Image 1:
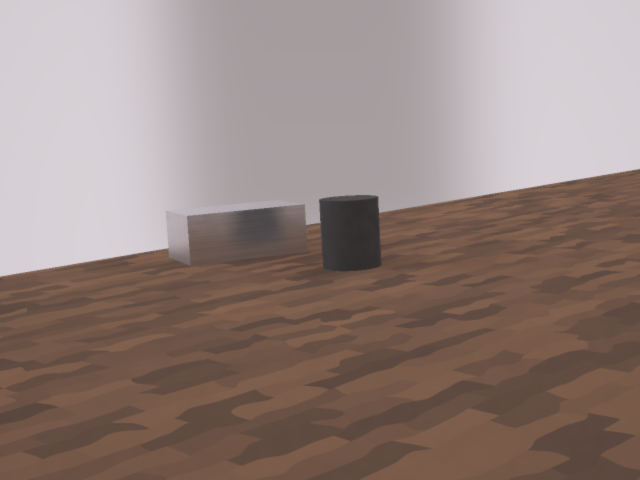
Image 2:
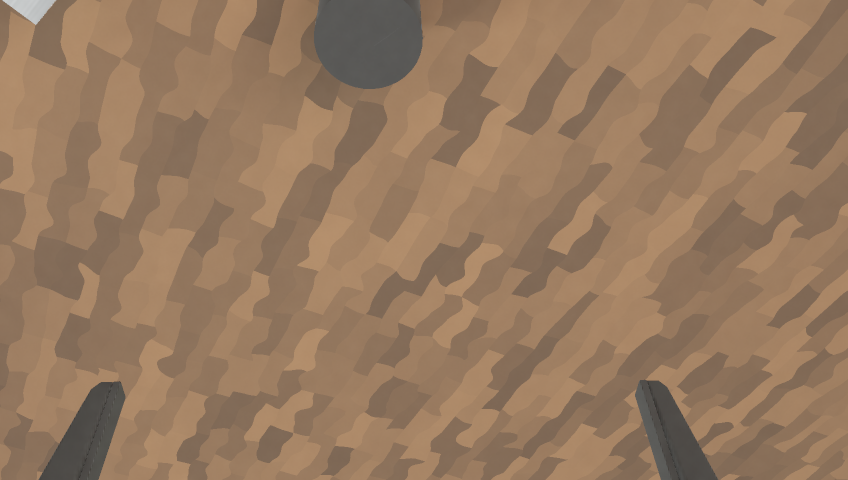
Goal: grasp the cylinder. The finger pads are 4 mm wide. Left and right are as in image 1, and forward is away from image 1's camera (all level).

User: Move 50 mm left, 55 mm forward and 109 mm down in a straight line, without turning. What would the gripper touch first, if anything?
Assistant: Nothing
